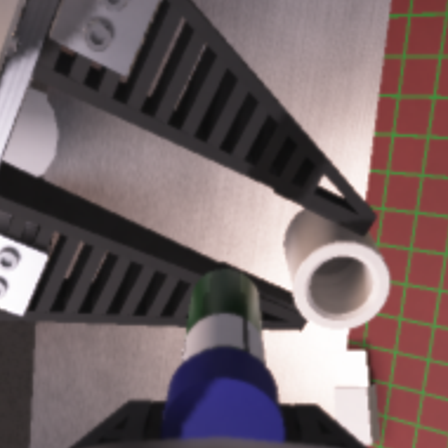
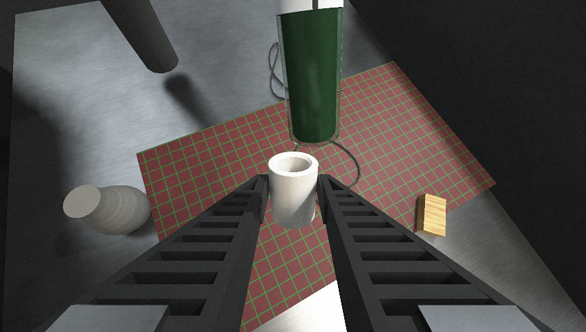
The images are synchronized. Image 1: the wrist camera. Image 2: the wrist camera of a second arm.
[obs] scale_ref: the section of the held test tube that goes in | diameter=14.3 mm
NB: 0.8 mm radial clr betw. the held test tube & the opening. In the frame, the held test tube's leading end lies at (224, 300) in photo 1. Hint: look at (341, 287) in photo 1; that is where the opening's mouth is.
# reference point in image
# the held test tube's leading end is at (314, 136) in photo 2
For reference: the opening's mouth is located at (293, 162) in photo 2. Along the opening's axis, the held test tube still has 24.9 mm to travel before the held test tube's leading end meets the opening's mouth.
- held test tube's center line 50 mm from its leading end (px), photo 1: (222, 404)
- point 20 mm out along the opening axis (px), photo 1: (355, 324)
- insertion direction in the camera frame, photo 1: [0.00, -0.51, 0.86]
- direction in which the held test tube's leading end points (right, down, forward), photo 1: [0.02, -0.41, 0.91]
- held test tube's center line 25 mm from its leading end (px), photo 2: (309, 35)
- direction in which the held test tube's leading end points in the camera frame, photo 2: [0.10, 0.82, 0.56]
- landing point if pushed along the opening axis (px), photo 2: (310, 203)
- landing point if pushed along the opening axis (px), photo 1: (223, 256)
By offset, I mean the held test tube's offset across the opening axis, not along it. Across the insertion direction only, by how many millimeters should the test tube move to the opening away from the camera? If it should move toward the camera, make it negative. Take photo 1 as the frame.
+14.9 mm
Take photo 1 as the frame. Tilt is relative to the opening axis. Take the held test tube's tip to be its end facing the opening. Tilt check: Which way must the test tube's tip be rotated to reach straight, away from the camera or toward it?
The tip must be rotated 7° toward the camera.
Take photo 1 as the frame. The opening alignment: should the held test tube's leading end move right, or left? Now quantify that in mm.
right, 26.5 mm
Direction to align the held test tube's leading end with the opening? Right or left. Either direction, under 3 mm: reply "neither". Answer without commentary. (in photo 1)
right
